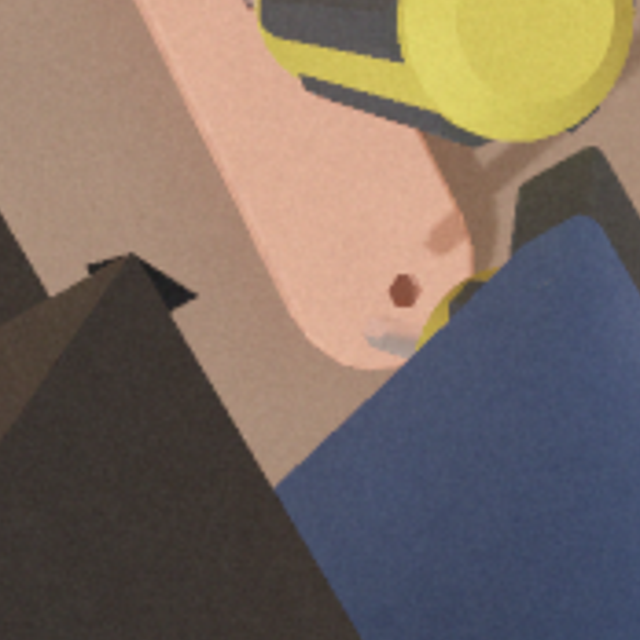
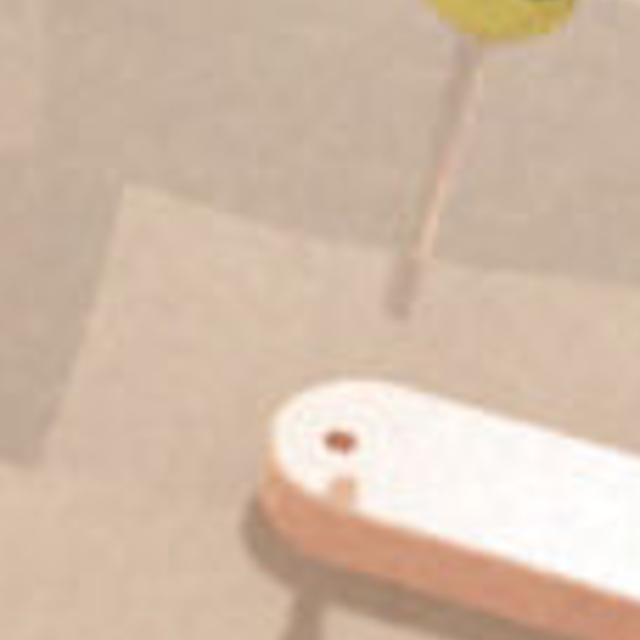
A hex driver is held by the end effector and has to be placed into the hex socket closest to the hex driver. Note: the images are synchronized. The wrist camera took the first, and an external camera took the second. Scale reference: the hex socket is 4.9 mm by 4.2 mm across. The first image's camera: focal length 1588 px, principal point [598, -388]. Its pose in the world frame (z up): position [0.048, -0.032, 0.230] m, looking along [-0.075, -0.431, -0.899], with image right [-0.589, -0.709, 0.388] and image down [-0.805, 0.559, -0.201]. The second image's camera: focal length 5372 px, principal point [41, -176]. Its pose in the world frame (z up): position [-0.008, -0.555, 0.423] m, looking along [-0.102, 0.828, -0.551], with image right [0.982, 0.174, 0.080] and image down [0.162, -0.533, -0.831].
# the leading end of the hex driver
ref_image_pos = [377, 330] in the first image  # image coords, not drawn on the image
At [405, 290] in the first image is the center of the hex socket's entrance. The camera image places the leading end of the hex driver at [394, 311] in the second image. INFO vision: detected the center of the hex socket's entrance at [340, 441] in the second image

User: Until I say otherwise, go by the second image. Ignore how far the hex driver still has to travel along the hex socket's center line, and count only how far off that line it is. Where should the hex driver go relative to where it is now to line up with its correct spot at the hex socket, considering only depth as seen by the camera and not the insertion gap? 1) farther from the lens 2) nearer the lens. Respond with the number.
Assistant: 2

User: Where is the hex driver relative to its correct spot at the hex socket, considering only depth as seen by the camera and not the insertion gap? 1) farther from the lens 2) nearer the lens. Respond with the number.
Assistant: 1

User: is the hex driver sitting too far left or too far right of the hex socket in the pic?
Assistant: too far right

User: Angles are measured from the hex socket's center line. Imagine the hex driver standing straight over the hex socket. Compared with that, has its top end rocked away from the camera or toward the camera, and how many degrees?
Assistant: Toward the camera, 4 degrees.

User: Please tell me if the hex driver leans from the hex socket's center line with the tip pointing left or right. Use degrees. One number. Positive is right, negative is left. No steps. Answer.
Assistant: -6

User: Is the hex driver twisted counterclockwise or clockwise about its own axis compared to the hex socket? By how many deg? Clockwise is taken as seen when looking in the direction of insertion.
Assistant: Hard to tell from this view: somewhere between 13° clockwise and 17° counterclockwise. I'd look again from closer, or from another side.

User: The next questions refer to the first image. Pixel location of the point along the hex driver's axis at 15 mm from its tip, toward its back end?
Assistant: [408, 340]

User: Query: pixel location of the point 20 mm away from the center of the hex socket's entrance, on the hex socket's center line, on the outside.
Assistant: [450, 320]

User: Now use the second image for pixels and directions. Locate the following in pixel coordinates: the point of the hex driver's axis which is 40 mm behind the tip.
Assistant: [471, 61]

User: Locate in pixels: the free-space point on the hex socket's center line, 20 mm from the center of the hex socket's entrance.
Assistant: [359, 311]

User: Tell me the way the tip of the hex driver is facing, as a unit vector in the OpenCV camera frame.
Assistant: [-0.18, 0.77, 0.61]

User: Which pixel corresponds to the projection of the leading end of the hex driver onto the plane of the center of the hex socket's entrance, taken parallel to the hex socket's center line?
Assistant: [380, 410]

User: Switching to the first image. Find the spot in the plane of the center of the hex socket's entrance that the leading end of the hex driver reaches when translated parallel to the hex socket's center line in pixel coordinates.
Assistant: [347, 306]
